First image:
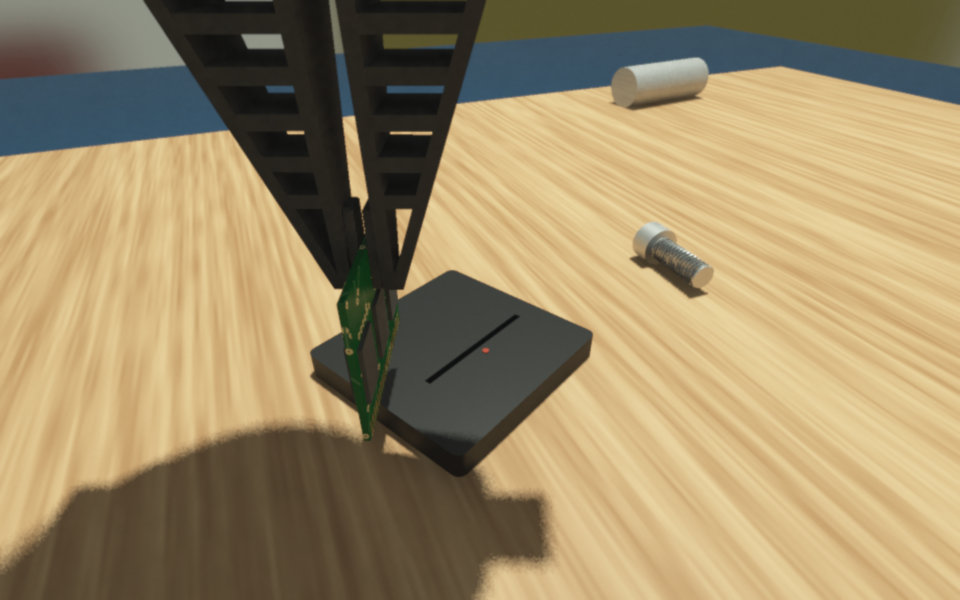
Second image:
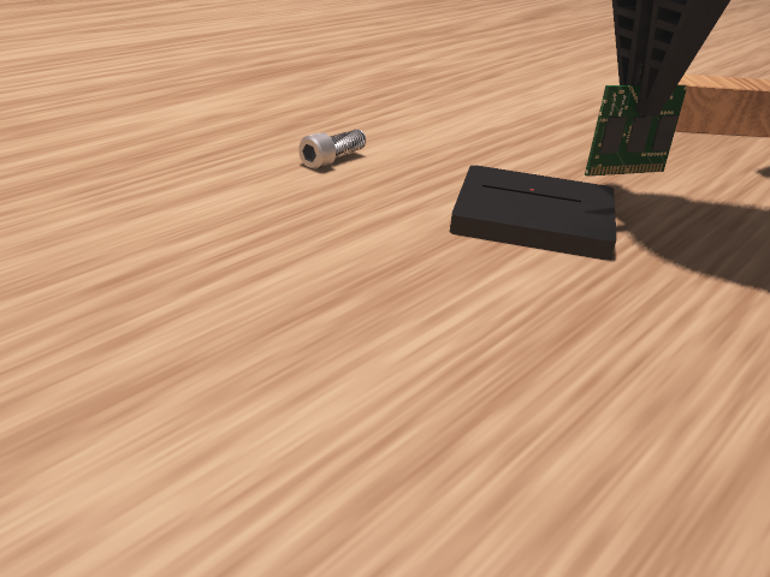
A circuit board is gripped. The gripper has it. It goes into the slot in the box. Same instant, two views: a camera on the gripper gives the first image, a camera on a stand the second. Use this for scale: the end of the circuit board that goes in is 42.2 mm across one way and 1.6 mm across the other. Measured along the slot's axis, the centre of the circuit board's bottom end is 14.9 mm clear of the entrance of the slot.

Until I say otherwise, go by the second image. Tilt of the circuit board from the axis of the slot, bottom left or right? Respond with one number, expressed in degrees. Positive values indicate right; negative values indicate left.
-1
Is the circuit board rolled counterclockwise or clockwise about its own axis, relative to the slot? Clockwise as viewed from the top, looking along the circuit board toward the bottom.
Counterclockwise
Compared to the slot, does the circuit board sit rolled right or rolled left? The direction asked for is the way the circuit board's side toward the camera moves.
Right
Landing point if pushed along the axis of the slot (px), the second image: (617, 206)
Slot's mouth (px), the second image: (531, 193)
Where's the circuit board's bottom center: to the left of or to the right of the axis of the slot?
Right
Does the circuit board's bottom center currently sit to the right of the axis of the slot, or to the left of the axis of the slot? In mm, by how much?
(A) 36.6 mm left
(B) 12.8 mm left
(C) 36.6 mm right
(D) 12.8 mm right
C
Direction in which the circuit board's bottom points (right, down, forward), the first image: [0.00, 0.80, 0.60]
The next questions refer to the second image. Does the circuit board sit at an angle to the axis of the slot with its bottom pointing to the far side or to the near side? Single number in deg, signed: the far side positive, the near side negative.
-2
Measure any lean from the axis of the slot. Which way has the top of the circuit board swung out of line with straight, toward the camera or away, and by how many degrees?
Away from the camera, 2°
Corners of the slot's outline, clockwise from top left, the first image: (424, 380), (515, 314), (520, 316), (429, 384)
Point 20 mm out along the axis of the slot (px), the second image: (539, 149)
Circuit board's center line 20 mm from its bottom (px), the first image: (374, 309)
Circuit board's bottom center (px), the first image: (384, 373)
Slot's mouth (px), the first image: (476, 346)
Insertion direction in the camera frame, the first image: [0.00, 0.82, 0.57]
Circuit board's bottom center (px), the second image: (625, 173)
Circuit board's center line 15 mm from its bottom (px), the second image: (633, 139)
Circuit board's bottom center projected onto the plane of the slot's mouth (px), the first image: (390, 415)
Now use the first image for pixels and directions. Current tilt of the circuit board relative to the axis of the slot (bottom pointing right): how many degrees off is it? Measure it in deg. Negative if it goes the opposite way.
0
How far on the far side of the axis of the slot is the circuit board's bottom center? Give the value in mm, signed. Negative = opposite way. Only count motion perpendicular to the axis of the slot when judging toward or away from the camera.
-26.3
